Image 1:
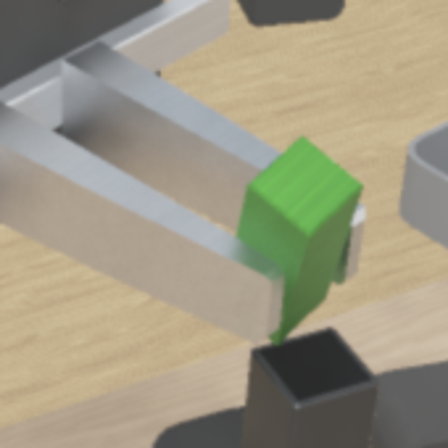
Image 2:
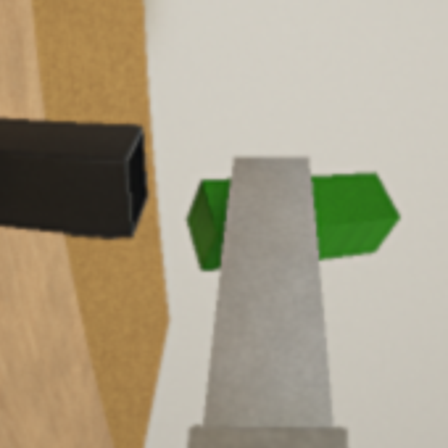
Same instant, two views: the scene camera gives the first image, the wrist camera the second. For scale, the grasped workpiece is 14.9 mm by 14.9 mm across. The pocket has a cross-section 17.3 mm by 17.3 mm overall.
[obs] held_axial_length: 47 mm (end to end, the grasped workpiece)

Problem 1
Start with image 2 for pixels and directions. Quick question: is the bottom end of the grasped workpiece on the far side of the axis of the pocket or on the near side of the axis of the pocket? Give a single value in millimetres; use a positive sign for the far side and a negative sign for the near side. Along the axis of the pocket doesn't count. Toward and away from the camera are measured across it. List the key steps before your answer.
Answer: Image 2: tip at [199, 225], pocket at [138, 180]
Image 1: tip at [273, 299], pocket at [314, 365]
Let g be the gap along the axis, d the offset away from image 2's camera, and s the offset downward in image 2
s ≈ 9.7 mm
In image 2 it looks 13.7 mm out along the axis: 0.98 g + 0.21 d - 0.01 s = 13.7
In image 1 it looks 12.0 mm out along the axis: 0.77 g - 0.64 d - 0.04 s = 12.0
Solving: g = 14.5 mm, d = -1.9 mm
Final answer: -1.9
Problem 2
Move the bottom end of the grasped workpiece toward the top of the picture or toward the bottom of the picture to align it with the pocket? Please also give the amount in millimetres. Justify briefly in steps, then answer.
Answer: Tip at [199, 225], pocket at [138, 180]
Gap along the axis ≈ 14.5 mm
Pushed straight in, it lands at [134, 222]
Its miss has a component of 42.5 px toward the bottom of the picture
Scale that way ≈ 4.39 px/mm
Offset = 42.5 / 4.39 = 9.7 mm
Final answer: 9.7 mm up
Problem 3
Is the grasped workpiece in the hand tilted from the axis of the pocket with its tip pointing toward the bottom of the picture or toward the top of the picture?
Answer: Down
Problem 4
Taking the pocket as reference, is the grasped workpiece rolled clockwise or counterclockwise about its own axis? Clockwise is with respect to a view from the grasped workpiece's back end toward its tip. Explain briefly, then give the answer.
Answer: Across its tip, its midline runs from [192, 201] to [207, 251]
Matched to the pocket, that would run from [190, 210] to [209, 242]
So it's rolled about 23° counterclockwise
Final answer: Counterclockwise
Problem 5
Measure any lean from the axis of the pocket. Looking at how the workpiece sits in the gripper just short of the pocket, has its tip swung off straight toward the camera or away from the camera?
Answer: Its tip has swung 25° toward the camera.
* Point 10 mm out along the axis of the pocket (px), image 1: [319, 327]
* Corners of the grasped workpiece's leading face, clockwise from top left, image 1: [225, 299], [271, 256], [321, 300], [276, 343]
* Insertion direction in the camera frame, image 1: [-0.02, 0.77, 0.64]
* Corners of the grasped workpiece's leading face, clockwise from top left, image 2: [199, 182], [215, 233], [199, 268], [185, 219]
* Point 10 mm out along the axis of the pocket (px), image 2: [181, 182]
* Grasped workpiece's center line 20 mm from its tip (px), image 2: [281, 221]
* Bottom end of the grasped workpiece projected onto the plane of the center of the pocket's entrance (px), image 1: [267, 355]
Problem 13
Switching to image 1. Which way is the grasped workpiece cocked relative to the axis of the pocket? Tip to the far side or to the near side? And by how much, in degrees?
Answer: 25 degrees to the far side
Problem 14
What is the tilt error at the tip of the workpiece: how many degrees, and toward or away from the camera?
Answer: 25° away from the camera
